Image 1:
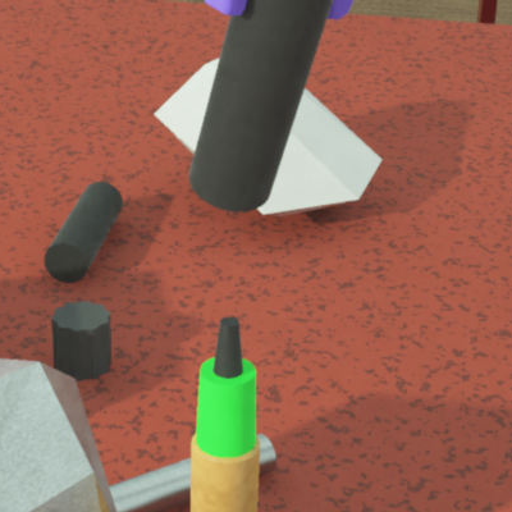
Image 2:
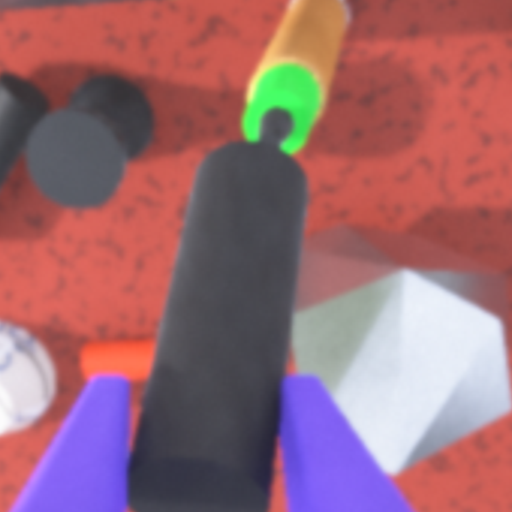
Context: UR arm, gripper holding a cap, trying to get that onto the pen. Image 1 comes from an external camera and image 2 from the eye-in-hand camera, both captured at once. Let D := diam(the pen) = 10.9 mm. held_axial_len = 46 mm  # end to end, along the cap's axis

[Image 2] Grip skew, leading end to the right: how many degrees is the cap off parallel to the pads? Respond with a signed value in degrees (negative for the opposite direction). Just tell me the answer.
9

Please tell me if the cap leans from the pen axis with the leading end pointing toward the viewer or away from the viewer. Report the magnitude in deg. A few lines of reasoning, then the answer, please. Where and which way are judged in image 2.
If it were straight, the cap would be seen about 20° from end-on
It's seen about 39° from end-on
Its tail end leans 39 - 20 = 19° away from the viewer, so its leading end points toward the viewer
Answer: 19° toward

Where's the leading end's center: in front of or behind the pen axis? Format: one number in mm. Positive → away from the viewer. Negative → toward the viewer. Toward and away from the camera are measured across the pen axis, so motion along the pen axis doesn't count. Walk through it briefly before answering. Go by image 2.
Image 2: leading end at [251, 186], pen at [268, 144]
Image 1: leading end at [229, 183], pen at [229, 321]
Let g be the gap along the axis, d the offset away from image 2's camera, and s the offset to the right in image 2
s ≈ -0.1 mm
In image 2 it looks 5.4 mm out along the axis: 0.31 g + 0.95 d = 5.4
In image 1 it looks 22.8 mm out along the axis: 0.86 g - 0.49 d + 0.12 s = 22.8
Solving: g = 25.1 mm, d = -2.5 mm
Answer: -2.5

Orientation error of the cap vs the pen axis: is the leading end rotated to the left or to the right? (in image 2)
left
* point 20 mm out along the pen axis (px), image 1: [232, 217]
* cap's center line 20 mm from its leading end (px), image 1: [257, 90]
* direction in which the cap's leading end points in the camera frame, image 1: [-0.22, 0.65, 0.73]
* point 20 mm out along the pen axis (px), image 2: [250, 191]
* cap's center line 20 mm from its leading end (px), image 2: [230, 304]
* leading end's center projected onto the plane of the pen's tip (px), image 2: [274, 127]
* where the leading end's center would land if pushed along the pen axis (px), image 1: [225, 314]

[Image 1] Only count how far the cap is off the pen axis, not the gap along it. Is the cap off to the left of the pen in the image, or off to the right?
It's off to the left.
